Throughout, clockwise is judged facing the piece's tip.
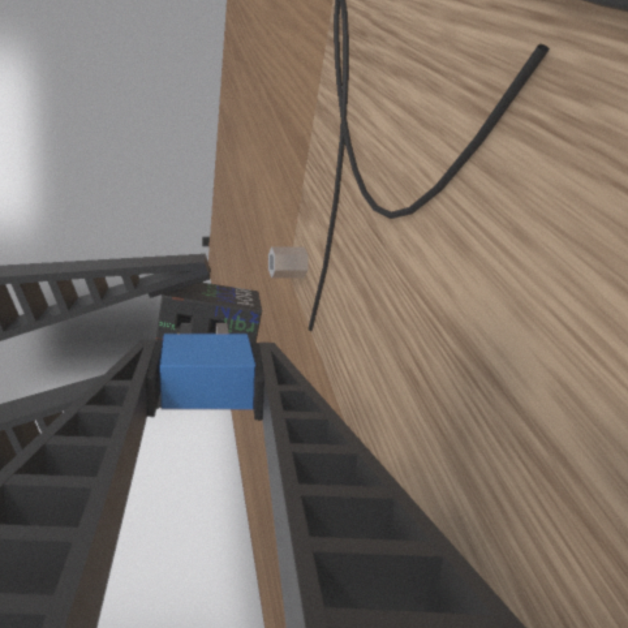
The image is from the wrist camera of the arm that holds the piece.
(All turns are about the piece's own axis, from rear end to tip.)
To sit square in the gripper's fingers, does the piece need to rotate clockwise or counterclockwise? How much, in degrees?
0.0 degrees
